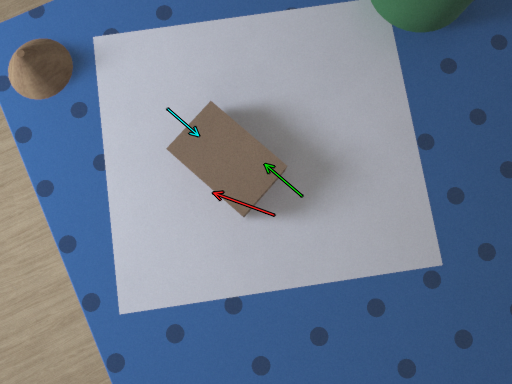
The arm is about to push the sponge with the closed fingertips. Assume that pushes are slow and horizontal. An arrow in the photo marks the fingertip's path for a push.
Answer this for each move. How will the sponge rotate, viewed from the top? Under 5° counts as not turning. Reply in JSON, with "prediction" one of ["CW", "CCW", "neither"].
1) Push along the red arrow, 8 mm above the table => {"prediction": "CW"}
